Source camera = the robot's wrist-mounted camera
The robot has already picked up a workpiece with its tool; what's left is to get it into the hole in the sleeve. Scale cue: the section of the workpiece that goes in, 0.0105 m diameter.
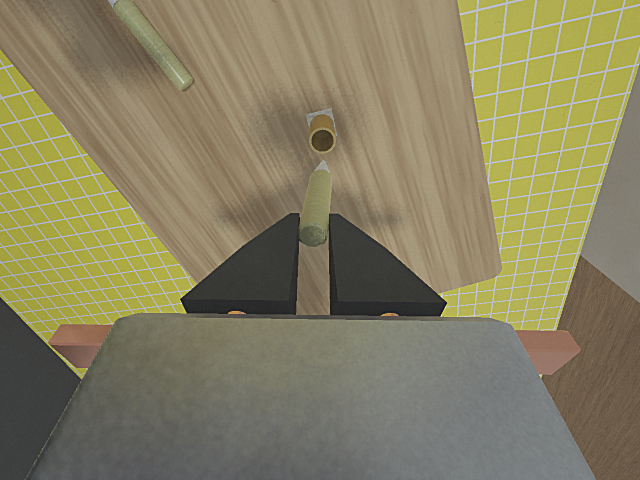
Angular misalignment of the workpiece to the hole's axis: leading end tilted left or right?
Right
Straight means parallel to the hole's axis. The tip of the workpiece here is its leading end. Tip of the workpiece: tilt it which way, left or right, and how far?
4° to the left
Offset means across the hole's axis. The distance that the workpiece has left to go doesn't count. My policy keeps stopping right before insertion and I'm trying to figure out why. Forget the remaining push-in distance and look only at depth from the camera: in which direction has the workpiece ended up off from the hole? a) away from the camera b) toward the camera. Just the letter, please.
a
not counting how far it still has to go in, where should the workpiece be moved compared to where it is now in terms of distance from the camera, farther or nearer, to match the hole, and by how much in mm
nearer, 4 mm
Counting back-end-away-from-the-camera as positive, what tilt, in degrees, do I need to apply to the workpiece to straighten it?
4 degrees
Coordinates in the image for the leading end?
[323, 161]
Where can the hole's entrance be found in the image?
[322, 140]
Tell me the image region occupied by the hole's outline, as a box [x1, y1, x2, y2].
[311, 129, 333, 151]
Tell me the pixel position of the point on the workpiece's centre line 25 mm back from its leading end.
[320, 180]
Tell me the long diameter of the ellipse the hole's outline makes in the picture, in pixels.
22
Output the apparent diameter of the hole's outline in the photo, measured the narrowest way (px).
22
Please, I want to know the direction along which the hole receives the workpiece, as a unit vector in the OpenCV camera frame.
[0.01, -0.62, 0.78]
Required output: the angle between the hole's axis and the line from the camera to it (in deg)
21
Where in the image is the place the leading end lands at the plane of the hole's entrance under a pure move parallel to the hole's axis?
[322, 147]
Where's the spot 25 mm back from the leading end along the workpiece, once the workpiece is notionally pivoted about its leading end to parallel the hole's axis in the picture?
[324, 183]
